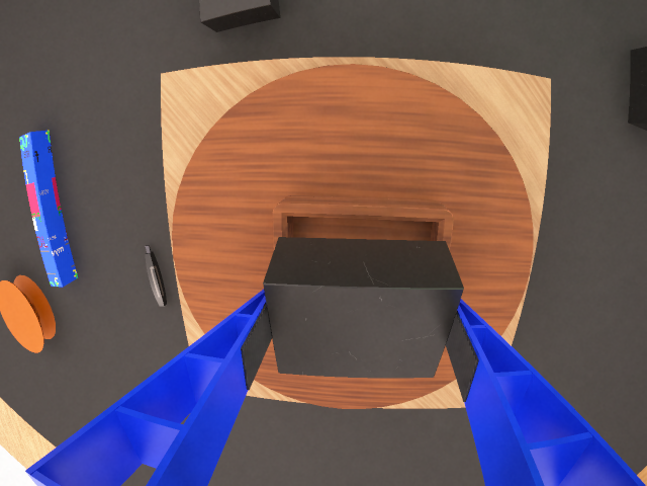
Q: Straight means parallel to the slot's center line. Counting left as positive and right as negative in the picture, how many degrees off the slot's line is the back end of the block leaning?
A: -2°
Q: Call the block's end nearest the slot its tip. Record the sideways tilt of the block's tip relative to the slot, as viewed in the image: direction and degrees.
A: Left, 2°
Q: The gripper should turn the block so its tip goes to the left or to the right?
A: So the tip goes to the right.
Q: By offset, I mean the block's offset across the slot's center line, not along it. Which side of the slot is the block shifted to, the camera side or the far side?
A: The camera side, 3 mm.
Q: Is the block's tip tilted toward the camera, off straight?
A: Yes.
